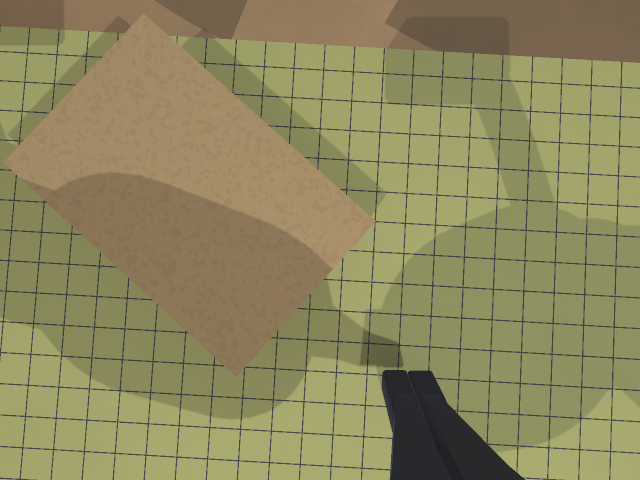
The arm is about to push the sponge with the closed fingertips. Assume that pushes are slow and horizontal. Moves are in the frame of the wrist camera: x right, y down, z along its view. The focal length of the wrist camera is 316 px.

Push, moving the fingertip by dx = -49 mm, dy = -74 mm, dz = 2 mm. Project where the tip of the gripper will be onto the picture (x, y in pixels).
(284, 193)

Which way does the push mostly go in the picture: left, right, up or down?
up

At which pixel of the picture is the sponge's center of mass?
(205, 198)

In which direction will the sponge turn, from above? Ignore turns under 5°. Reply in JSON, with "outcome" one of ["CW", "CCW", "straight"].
{"outcome": "CCW"}
